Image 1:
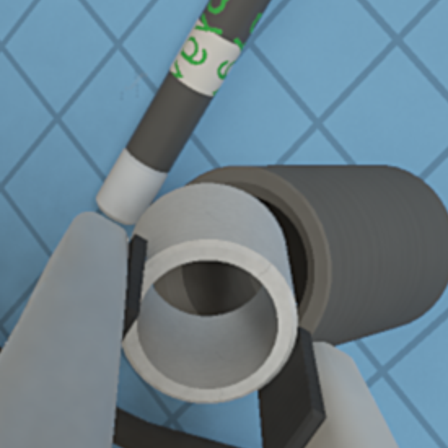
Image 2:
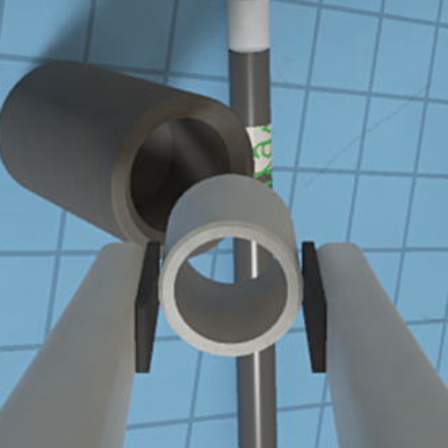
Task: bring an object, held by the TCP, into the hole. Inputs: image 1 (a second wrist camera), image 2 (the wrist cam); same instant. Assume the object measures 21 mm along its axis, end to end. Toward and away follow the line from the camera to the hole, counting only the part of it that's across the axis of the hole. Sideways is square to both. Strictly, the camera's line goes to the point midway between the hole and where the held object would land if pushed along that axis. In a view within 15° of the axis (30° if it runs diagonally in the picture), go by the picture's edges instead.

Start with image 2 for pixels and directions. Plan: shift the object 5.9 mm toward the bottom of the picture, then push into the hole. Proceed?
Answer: No. That move goes the wrong way. Tilt the object's tail end 18 degrees toward the top of the picture and 29 degrees further from the camera, pivoting on its leading end. Shift the object 5.9 mm toward the top of the picture. Then guide it straight in.
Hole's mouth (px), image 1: (236, 268)
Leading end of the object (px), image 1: (207, 259)
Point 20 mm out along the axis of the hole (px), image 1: (161, 279)
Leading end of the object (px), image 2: (230, 235)
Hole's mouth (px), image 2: (187, 178)
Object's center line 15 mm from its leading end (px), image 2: (230, 273)
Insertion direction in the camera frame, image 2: [-0.56, -0.11, 0.82]
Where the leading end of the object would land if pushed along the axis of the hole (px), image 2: (174, 210)
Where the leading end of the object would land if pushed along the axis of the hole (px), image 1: (269, 251)
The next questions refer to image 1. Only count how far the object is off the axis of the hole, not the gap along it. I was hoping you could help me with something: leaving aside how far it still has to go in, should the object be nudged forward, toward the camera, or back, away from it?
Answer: back
